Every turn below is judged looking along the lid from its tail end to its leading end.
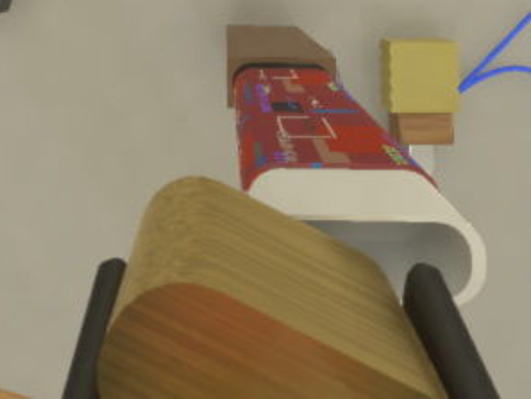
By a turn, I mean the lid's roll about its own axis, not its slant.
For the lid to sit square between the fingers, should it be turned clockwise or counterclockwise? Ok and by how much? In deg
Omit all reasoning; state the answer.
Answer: 26° counterclockwise
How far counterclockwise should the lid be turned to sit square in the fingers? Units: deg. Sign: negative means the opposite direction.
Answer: 26
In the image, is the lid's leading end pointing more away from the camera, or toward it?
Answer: Away
